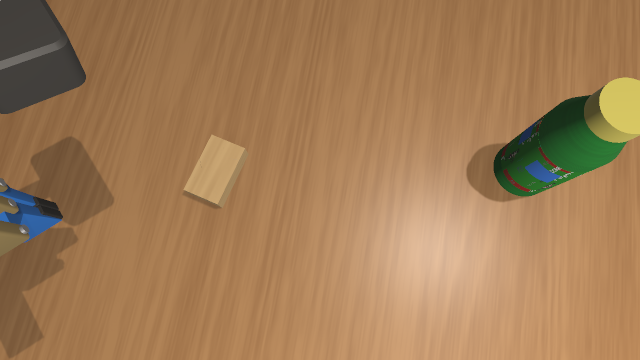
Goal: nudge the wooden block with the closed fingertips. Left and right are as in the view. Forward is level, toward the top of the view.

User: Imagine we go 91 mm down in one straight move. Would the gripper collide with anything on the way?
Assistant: Yes.
